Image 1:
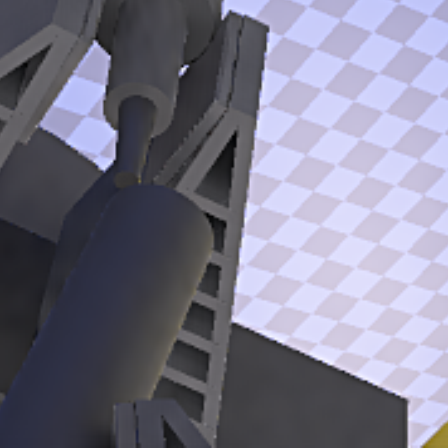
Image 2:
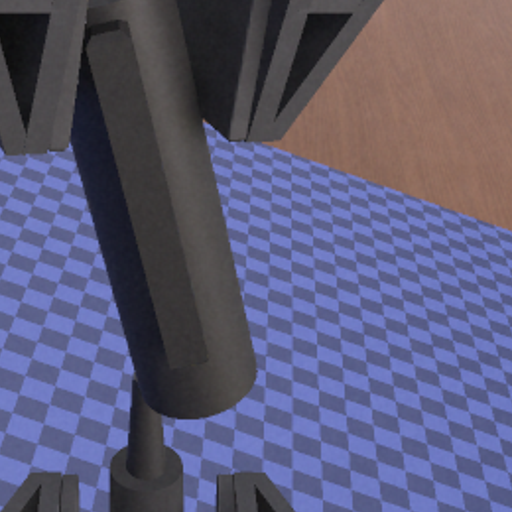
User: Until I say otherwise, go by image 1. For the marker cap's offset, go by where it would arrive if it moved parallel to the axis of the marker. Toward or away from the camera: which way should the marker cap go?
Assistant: Toward the camera

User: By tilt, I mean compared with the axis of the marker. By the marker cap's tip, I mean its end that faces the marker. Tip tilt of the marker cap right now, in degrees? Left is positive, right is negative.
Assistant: -12°

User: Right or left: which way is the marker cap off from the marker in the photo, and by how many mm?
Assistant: Right, 3.1 mm
